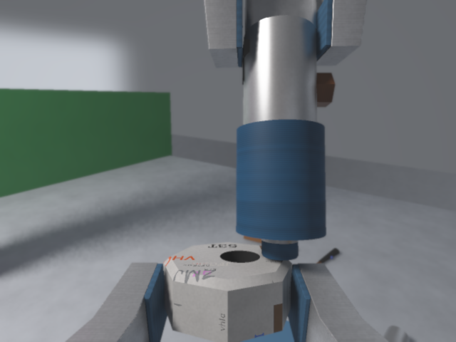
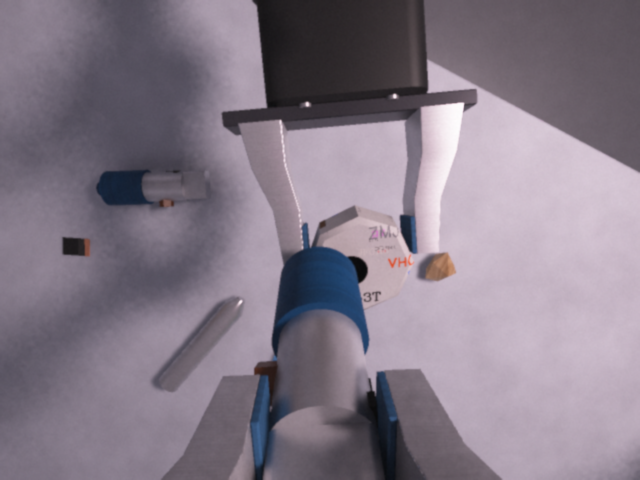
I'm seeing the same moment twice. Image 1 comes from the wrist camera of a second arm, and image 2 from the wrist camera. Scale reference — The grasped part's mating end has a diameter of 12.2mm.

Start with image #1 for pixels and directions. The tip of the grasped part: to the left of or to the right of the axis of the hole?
right
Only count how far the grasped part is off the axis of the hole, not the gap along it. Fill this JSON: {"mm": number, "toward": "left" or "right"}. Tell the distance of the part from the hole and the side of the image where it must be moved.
{"mm": 13, "toward": "left"}
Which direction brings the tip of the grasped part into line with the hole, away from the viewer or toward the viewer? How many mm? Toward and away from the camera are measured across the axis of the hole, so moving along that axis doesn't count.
away, 1 mm
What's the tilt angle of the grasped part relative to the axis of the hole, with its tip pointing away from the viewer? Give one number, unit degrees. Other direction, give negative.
-2
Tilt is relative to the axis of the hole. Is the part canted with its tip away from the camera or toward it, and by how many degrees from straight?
Tip toward the camera, 2°
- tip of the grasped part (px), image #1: (279, 255)
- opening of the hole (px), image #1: (239, 256)
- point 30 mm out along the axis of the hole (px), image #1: (240, 169)
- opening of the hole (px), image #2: (351, 271)
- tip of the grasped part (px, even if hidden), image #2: (318, 269)
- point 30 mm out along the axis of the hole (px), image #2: (359, 314)
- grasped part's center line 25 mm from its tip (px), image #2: (319, 307)
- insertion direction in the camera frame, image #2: [-0.02, -0.40, 0.91]
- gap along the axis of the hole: 1 mm
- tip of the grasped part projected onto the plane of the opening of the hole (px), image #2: (318, 268)
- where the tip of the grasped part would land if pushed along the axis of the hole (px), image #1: (279, 258)
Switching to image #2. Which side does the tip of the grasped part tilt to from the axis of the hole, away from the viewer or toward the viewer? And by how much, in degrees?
toward, 2°
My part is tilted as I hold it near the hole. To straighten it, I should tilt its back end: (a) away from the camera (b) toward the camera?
b
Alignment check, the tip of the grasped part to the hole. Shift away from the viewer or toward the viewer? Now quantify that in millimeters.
away, 3 mm
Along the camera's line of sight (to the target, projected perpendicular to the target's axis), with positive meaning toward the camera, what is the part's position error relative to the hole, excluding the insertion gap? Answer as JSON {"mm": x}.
{"mm": 3}
